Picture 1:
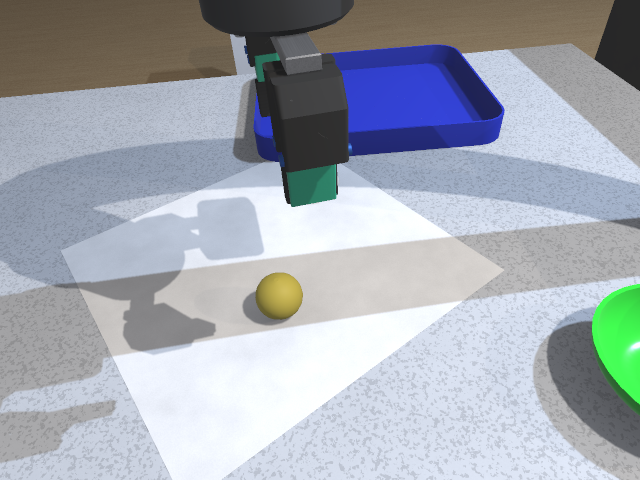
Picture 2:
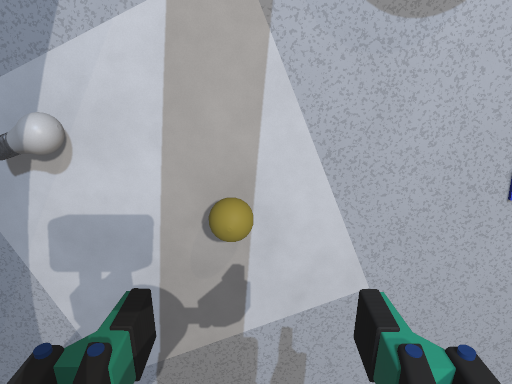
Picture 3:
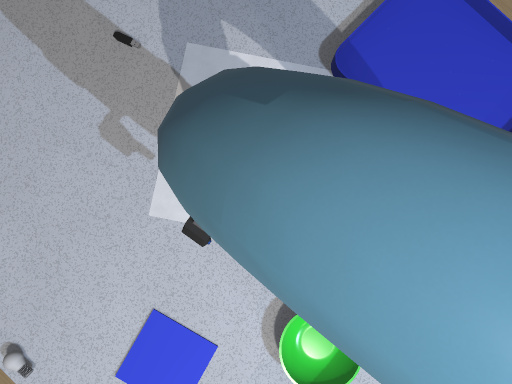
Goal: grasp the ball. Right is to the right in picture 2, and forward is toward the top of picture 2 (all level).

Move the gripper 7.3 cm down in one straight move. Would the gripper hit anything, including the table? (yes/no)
no

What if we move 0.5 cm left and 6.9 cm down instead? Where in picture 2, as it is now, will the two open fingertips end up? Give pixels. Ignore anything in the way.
(178, 231) and (312, 232)

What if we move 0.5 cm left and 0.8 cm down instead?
(147, 299) and (337, 299)

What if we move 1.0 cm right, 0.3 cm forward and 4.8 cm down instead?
(199, 245) and (349, 246)

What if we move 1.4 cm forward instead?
(150, 282) and (359, 283)
